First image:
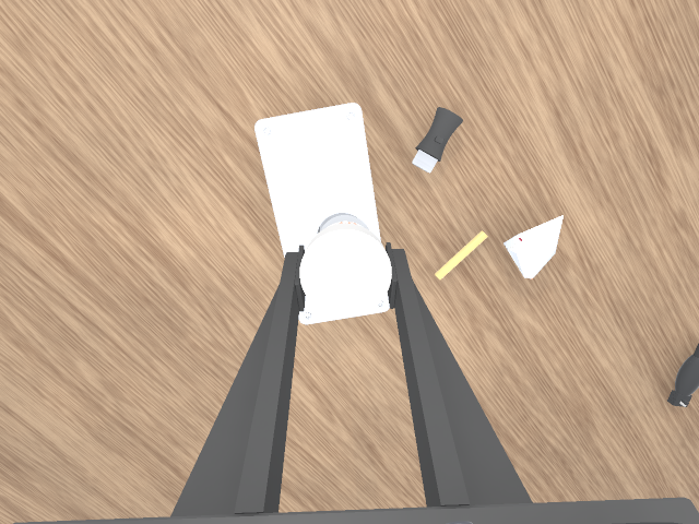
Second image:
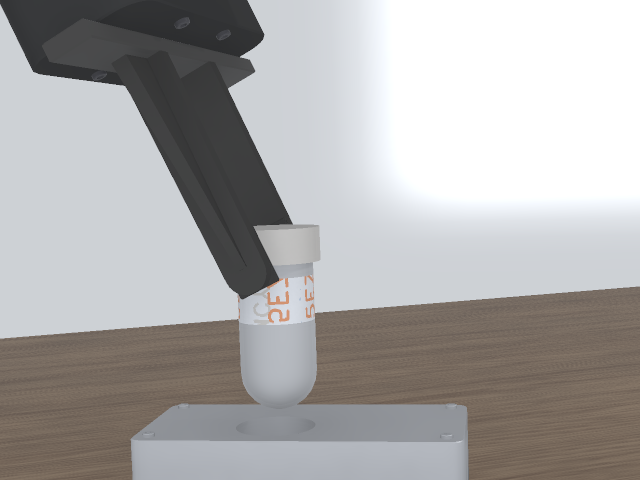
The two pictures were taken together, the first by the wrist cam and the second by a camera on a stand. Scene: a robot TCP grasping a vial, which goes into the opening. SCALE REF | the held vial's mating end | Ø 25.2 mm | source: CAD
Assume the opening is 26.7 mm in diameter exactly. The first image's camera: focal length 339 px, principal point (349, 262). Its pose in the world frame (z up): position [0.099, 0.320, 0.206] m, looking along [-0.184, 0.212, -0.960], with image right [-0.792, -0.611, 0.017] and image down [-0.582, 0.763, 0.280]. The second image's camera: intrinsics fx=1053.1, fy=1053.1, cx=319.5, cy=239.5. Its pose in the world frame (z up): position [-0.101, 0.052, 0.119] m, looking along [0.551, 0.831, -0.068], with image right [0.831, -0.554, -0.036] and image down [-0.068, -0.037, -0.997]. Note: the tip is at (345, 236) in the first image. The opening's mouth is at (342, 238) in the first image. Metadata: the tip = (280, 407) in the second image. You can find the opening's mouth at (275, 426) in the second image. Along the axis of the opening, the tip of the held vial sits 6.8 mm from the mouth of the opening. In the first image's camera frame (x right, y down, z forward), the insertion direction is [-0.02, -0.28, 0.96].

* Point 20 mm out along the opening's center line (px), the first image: (342, 247)
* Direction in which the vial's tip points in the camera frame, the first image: [-0.02, -0.28, 0.96]
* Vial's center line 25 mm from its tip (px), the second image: (277, 332)
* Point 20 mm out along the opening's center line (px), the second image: (273, 366)
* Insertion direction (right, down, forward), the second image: [0.04, 1.00, 0.07]
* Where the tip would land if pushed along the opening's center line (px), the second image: (281, 427)
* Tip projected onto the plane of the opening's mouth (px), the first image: (344, 233)
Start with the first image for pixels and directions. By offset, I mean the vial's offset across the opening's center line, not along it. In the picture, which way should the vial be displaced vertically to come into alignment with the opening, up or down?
Down
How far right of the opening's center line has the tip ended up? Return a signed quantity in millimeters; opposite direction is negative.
1.3
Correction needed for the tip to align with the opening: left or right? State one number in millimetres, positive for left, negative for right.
1.3
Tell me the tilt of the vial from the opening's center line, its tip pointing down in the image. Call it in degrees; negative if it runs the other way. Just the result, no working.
0
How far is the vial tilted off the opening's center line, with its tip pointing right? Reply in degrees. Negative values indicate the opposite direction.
0
